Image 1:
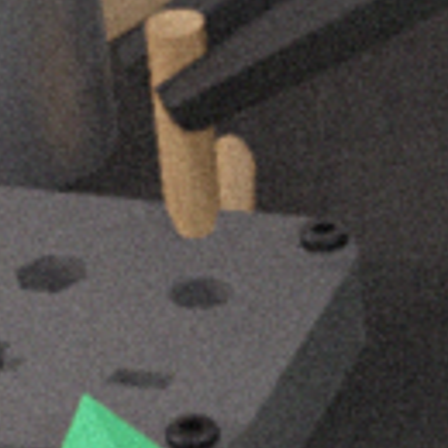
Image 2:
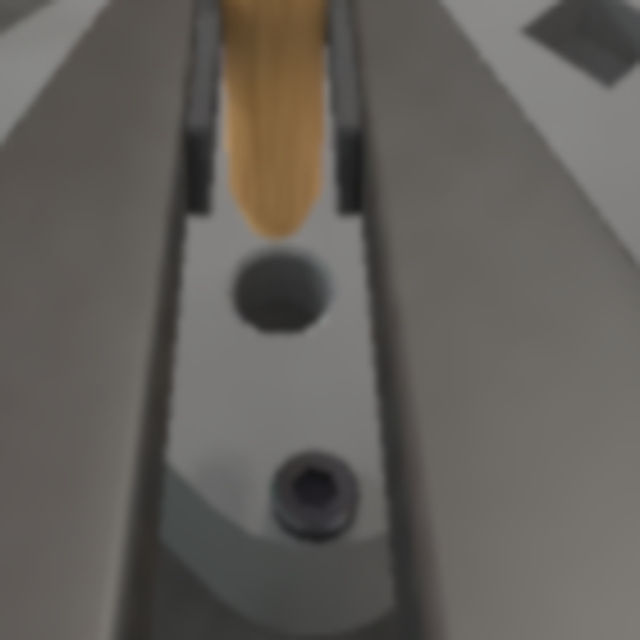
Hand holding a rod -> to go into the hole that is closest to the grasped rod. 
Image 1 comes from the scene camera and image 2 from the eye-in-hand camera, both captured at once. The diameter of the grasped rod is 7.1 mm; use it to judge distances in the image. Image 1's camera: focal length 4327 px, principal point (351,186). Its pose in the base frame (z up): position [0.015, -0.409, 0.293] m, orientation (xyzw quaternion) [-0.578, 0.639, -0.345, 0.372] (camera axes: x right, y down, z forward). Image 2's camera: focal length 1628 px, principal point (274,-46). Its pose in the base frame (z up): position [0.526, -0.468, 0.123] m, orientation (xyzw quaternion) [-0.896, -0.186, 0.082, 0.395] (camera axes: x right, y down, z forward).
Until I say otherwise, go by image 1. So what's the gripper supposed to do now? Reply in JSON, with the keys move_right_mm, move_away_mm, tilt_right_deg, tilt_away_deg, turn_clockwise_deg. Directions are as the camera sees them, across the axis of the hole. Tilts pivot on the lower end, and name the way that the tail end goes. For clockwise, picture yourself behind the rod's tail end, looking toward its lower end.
{"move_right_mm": 0.0, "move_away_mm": 0.5, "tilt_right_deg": 0, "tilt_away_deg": 0, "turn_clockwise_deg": 0}
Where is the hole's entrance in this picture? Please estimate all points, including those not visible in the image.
(202,290)
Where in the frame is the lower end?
(196,229)
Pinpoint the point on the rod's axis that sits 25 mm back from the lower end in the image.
(177,55)
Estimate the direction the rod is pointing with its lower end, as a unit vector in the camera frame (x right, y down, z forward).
[0.07, 0.87, 0.49]
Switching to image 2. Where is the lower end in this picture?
(275,216)
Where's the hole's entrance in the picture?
(281,290)
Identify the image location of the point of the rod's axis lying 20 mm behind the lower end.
(274,34)
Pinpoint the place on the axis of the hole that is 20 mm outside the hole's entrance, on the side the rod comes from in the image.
(282,125)
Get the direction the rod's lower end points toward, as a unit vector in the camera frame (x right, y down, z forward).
[0.01, 0.74, 0.67]
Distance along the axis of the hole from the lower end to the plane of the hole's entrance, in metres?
0.0093 m
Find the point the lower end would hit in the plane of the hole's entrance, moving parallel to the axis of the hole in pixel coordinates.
(275,288)
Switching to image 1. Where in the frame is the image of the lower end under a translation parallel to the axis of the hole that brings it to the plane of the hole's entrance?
(203,291)
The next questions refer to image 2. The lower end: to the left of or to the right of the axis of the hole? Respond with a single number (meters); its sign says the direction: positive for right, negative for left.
-0.0004
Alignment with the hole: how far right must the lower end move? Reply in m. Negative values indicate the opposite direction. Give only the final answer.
+0.0004
